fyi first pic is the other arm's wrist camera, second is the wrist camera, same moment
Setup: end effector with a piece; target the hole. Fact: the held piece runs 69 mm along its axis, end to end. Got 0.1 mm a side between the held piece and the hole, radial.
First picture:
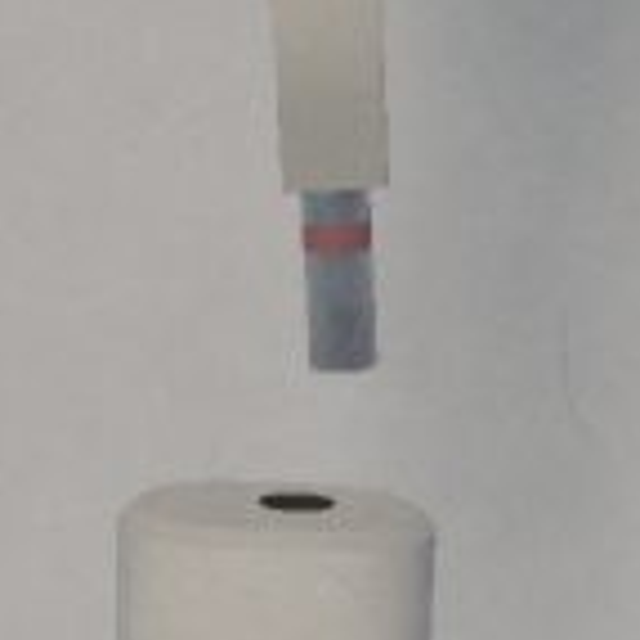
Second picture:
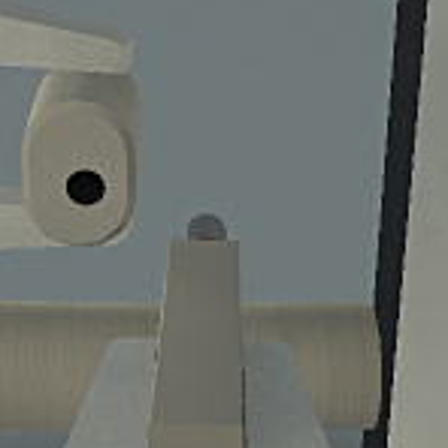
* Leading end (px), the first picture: (343, 366)
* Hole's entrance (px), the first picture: (296, 502)
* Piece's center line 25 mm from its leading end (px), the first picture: (328, 60)
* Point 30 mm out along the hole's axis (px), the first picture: (310, 99)
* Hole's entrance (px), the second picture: (85, 187)
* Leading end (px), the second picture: (206, 231)
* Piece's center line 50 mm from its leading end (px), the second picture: (199, 380)
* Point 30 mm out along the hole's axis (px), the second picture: (68, 277)
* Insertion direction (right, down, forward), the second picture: [0.01, -0.42, 0.91]
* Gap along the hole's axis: 7.2 mm
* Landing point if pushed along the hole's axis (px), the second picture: (206, 211)
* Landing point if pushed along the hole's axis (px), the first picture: (340, 451)
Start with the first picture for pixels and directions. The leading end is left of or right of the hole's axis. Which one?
Right
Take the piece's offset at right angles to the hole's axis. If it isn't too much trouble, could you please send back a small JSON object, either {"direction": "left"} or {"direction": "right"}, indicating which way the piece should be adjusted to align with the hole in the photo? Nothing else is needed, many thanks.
{"direction": "left"}
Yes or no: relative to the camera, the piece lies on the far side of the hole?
Yes
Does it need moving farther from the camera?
No.
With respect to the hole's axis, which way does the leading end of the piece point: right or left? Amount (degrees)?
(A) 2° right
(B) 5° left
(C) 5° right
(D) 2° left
C
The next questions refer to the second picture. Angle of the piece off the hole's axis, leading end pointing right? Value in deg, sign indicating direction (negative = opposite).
1
